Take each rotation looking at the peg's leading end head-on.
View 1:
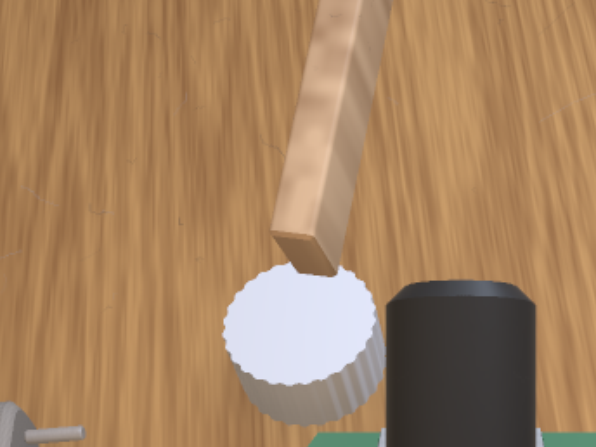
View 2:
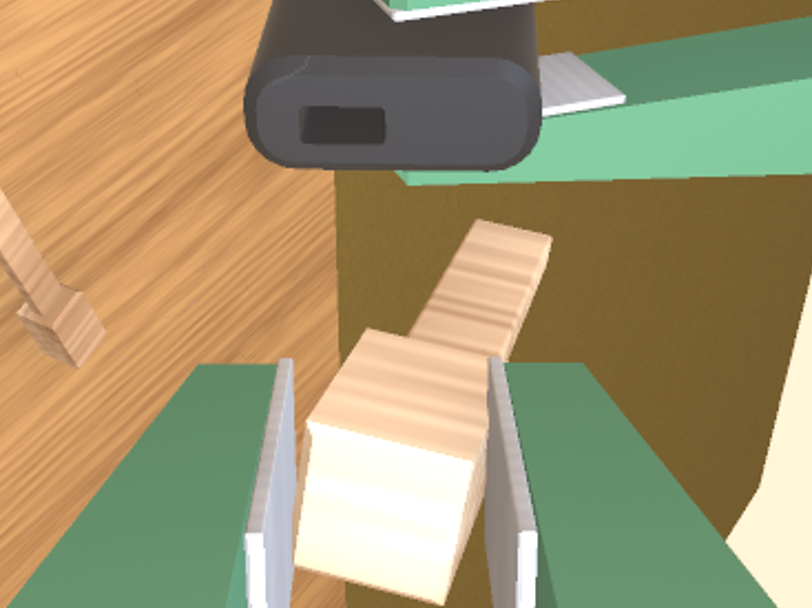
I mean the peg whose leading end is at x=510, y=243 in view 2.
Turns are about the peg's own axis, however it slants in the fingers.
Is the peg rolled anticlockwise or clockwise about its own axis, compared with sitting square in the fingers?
Anticlockwise
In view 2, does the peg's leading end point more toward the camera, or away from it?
Away
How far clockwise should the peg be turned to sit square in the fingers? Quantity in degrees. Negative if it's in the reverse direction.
9.5
